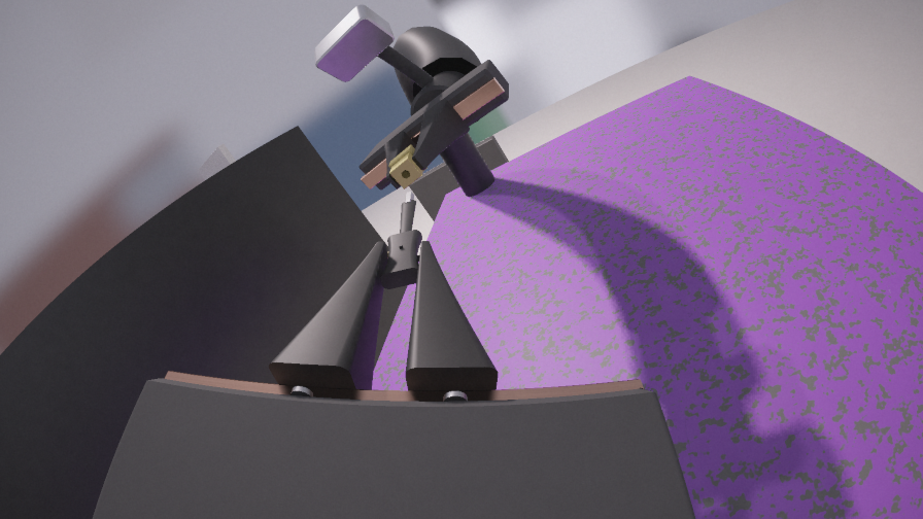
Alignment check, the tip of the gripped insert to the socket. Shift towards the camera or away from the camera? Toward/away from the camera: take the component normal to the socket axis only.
Towards

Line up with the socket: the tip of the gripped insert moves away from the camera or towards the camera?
Towards

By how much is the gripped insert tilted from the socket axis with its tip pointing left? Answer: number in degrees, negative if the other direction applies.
1.4

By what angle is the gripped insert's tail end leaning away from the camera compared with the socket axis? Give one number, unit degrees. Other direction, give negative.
-2.3

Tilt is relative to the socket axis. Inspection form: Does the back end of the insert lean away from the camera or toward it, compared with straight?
The back end leans 2.3° toward the camera.
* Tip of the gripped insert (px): (409, 195)
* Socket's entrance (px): (405, 174)
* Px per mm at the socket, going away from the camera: 1.7
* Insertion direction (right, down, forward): [-0.05, -0.51, 0.86]
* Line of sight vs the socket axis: 18.7 deg
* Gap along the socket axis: 19.9 mm
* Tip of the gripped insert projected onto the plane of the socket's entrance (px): (412, 182)
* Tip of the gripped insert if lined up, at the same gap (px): (402, 186)
